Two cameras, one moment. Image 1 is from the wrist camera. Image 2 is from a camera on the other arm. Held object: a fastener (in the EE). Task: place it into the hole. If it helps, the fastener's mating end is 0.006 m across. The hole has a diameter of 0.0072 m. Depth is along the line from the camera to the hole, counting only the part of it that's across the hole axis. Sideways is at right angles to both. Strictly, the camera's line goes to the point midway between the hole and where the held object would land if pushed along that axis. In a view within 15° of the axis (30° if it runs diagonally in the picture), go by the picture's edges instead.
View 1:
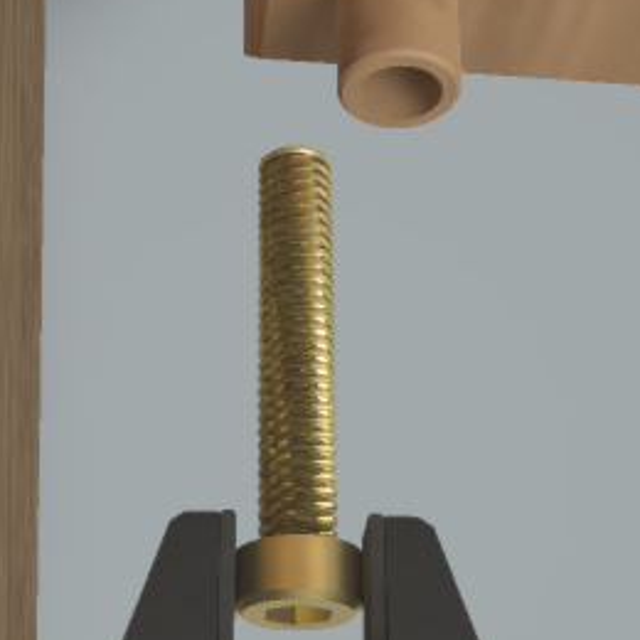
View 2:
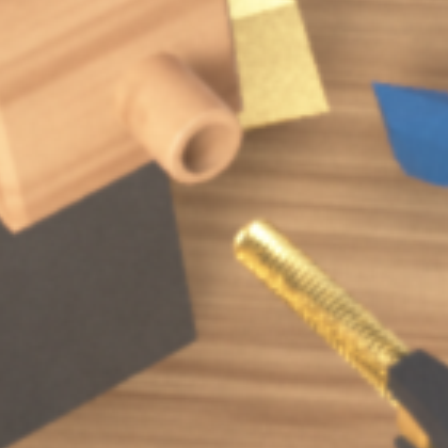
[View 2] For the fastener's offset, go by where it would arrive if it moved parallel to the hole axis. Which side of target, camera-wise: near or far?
Far.
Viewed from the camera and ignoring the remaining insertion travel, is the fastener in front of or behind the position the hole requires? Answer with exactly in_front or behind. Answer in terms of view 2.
behind
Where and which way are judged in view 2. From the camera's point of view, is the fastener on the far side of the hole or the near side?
The far side
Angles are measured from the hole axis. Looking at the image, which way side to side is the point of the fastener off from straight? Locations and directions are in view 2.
Left
